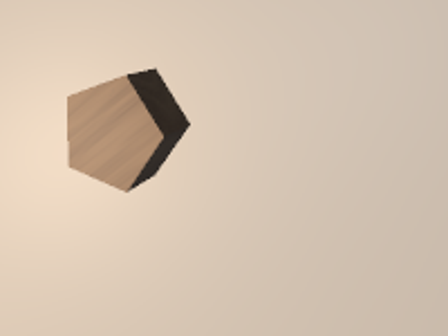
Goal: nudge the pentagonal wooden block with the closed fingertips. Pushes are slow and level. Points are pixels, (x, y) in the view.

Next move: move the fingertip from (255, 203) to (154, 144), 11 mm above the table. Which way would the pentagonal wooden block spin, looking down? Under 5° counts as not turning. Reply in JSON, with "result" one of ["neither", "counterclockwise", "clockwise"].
{"result": "neither"}
